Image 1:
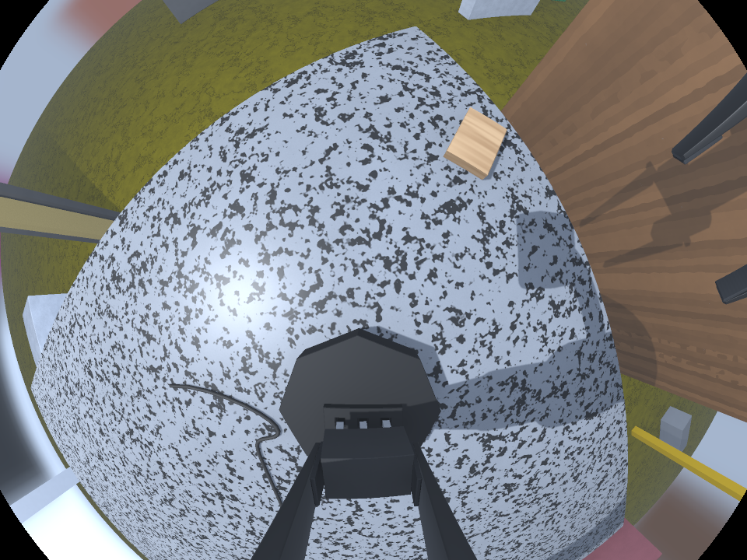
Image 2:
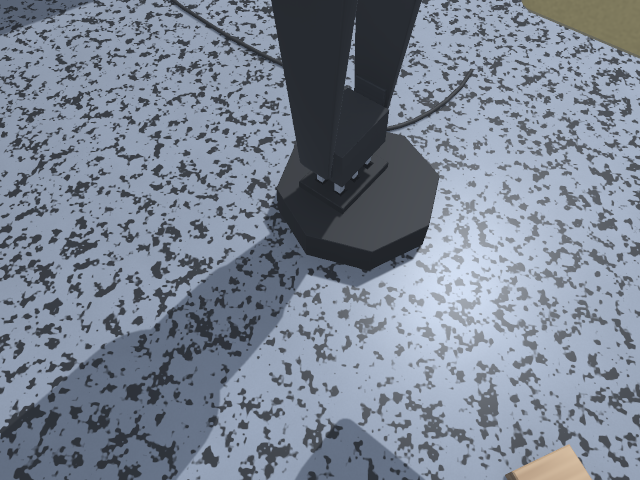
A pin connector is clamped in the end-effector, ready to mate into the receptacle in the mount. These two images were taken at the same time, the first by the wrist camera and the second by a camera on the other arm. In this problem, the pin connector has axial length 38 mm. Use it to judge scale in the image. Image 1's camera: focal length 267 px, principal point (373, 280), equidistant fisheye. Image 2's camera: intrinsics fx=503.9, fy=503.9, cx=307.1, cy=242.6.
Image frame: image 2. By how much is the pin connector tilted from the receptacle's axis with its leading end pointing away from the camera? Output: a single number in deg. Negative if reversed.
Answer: 3.8
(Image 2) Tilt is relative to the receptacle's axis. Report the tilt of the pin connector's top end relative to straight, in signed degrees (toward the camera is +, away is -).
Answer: +3.8°
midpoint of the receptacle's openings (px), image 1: (363, 431)
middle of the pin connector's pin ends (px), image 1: (363, 433)
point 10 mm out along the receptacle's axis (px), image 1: (362, 441)
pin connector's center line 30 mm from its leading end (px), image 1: (367, 468)
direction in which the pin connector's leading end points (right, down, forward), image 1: [-0.09, -0.01, 1.00]
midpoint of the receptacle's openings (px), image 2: (344, 171)
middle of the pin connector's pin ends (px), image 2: (344, 169)
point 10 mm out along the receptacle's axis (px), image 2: (345, 158)
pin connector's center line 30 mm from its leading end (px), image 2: (345, 132)
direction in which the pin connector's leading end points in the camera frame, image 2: [0.05, 0.48, 0.87]
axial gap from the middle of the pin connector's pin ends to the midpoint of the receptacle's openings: 1.2 mm
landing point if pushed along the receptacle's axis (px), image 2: (344, 171)
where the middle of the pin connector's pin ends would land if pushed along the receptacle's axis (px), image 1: (363, 432)
